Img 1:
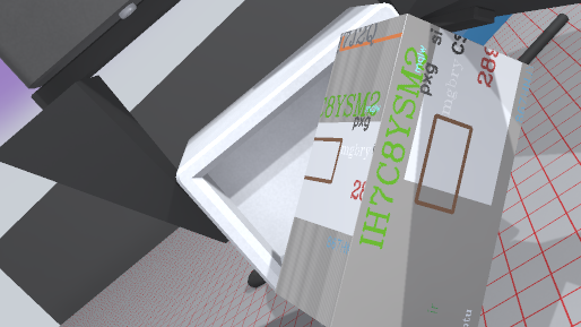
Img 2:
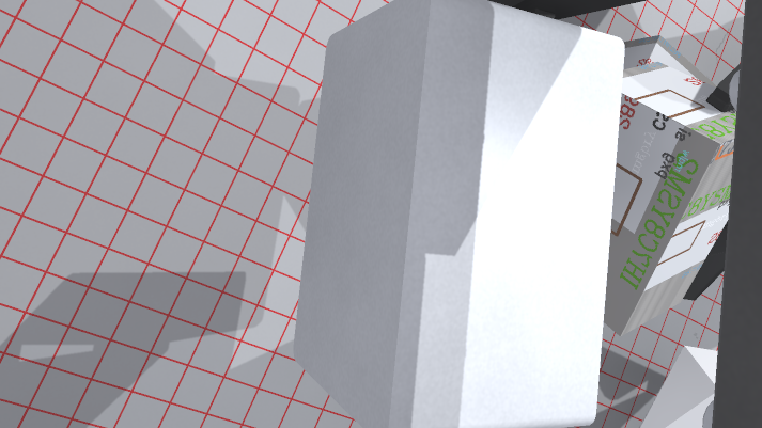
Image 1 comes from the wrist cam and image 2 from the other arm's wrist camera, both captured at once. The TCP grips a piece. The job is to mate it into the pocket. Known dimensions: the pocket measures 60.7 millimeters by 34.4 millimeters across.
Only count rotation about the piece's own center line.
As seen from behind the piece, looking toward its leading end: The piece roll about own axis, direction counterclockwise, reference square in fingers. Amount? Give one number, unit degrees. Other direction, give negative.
-9
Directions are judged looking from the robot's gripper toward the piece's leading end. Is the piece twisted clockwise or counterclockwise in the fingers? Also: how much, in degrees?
9° clockwise
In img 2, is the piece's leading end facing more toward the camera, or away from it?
Toward
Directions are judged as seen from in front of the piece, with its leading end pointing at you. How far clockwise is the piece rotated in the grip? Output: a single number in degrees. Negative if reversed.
-9
